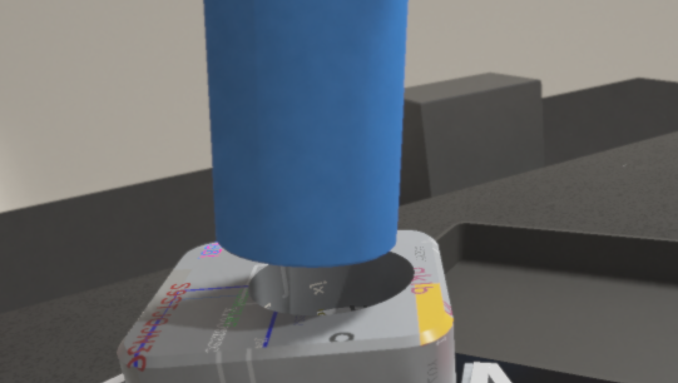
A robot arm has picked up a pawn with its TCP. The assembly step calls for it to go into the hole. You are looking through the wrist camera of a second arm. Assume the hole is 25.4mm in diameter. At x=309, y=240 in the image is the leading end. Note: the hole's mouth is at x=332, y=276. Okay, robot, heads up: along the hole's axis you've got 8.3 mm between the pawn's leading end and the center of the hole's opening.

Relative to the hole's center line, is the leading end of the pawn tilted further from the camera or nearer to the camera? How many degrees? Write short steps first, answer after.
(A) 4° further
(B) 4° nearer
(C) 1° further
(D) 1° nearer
If it were straight, the pawn would be seen about 69° from end-on
It's seen about 73° from end-on
Its tail end leans 73 - 69 = 4° further from the camera, so its leading end points nearer to the camera
Answer: B

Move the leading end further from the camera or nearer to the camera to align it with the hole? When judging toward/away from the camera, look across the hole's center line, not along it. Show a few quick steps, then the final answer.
Leading end at x=309, y=240, hole at x=332, y=276
Gap along the axis ≈ 8.3 mm
Pushed straight in, it lands at x=316, y=292
Its miss has a component of 13.0 px nearer to the camera
Scale that way ≈ 2.73 px/mm
Offset = 13.0 / 2.73 = 4.8 mm
Answer: further

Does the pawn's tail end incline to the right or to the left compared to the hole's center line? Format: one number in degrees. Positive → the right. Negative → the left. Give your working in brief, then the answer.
Leading end at x=309, y=240
20 mm back along its center line: x=308, y=94
If it were straight, that would be at x=288, y=95
The difference has a component of 20.2 px to the right
At about 7.89 px/mm, that's 20.2 / 7.89 = 2.6 mm
Its tail end leans asin(2.6 / 20) = 7° that way, so its leading end points to the left
Answer: +7
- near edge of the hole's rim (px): x=339, y=313
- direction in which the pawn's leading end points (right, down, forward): [-0.09, 0.93, 0.35]
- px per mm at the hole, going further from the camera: 2.6
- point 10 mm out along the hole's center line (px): x=325, y=215
